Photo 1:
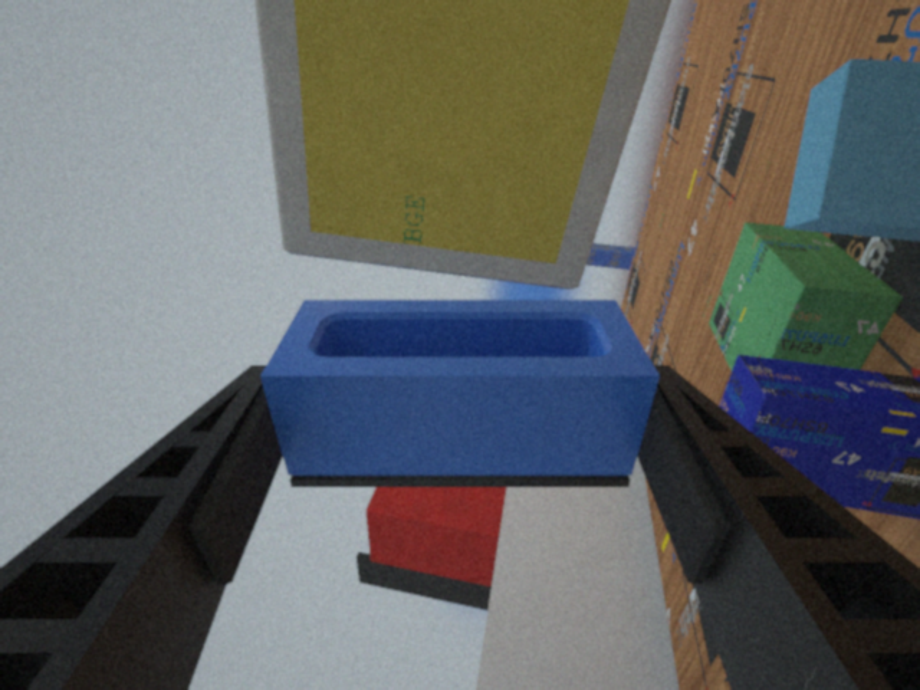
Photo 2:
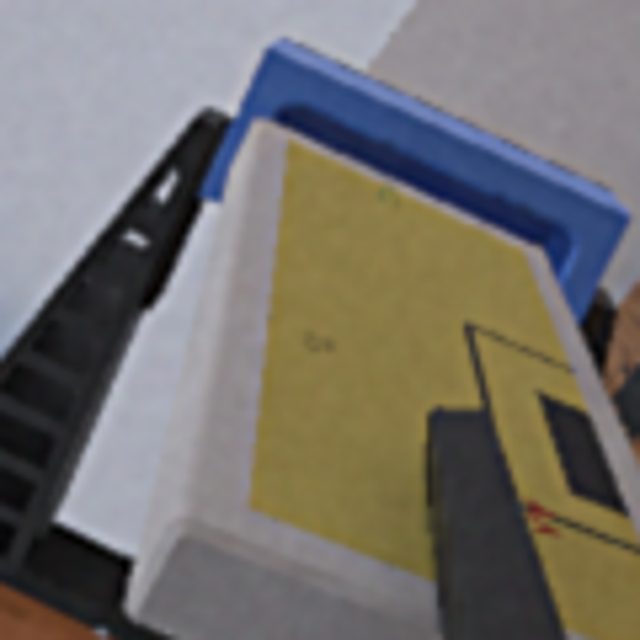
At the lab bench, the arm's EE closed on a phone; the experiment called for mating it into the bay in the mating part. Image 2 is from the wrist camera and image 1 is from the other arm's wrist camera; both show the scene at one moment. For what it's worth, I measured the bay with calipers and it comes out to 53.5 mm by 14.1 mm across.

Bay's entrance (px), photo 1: [460, 332]
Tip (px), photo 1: [434, 259]
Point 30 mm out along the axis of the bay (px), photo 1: [460, 170]
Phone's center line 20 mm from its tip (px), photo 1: [446, 141]
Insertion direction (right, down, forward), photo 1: [0.00, 0.84, 0.54]
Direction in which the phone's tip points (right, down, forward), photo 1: [-0.12, 0.78, 0.62]
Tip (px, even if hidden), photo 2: [389, 213]
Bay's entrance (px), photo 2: [416, 207]
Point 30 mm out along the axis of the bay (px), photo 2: [415, 247]
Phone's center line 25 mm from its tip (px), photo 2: [398, 275]
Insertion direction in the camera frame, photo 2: [0.08, -0.11, 0.99]
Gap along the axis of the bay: 14.9 mm
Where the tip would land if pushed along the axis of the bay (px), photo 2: [392, 195]
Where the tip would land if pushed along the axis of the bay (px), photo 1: [436, 332]
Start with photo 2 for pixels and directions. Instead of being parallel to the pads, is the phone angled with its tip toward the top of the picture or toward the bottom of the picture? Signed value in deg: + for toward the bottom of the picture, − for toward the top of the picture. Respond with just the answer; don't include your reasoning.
0
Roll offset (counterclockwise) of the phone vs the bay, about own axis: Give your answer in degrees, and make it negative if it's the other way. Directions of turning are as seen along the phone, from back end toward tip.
-2
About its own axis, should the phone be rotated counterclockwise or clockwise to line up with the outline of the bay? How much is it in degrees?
Counterclockwise, 2 degrees
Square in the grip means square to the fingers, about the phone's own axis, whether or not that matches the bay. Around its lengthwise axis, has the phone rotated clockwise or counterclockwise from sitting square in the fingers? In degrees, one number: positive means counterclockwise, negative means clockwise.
-24
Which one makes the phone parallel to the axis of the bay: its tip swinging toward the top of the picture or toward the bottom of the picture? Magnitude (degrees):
Down, 8 degrees
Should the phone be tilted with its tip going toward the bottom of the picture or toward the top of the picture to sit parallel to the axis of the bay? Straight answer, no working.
Down
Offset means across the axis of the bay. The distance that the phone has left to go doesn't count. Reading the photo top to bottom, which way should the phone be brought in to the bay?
Toward the bottom
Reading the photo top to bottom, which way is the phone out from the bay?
Toward the top
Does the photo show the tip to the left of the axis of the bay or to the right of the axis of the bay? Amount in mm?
Left, 4.0 mm
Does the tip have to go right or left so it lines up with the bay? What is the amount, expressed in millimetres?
Right, 4.0 mm
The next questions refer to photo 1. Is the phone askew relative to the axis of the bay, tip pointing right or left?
Left
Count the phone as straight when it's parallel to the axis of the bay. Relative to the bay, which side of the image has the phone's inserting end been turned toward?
Left
